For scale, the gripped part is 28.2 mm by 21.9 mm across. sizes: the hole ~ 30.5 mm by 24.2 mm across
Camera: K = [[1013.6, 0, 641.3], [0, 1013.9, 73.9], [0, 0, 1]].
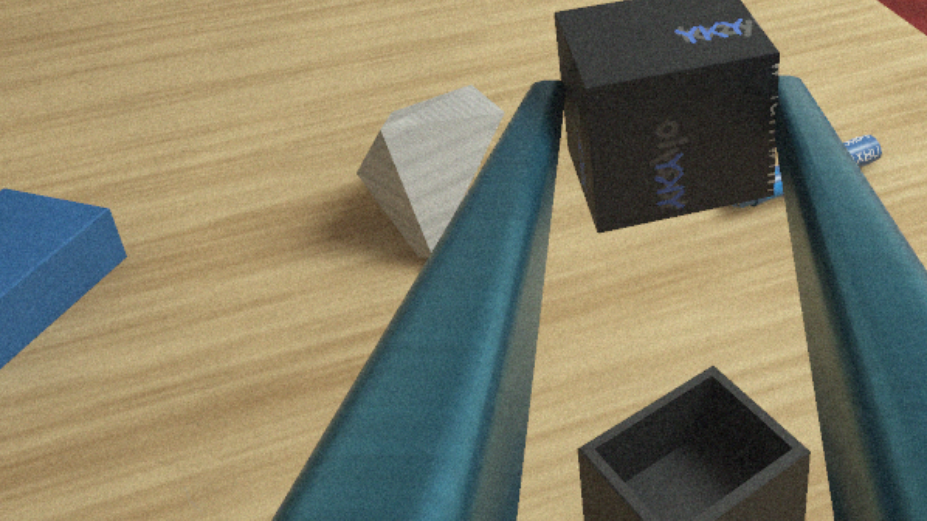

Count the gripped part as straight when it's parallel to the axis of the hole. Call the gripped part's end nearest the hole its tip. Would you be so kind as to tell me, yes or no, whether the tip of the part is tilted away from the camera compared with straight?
Yes

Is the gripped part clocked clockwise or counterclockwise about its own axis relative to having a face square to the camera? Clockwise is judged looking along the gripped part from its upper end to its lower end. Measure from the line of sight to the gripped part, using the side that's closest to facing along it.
Counterclockwise

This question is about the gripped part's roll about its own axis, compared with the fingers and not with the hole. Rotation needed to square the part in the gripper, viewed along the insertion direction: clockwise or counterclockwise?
Clockwise

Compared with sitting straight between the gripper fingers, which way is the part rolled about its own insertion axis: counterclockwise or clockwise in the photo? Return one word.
counterclockwise

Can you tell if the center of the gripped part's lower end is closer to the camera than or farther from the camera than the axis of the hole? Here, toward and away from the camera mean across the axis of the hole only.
Closer

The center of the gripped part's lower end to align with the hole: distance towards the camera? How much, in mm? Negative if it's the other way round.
-2.0

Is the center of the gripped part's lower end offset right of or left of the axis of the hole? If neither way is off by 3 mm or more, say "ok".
Left

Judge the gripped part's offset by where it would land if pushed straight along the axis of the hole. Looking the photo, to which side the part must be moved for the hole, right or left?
Right

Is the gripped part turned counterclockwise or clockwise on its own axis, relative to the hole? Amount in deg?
22 deg clockwise

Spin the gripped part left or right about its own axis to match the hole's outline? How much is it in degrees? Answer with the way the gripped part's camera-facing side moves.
22 deg right

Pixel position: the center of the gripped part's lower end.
(667, 172)

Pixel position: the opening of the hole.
(693, 448)

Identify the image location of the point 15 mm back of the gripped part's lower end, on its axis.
(664, 95)

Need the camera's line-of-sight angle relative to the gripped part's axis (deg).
51

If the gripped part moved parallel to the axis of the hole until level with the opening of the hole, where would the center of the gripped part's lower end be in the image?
(672, 457)
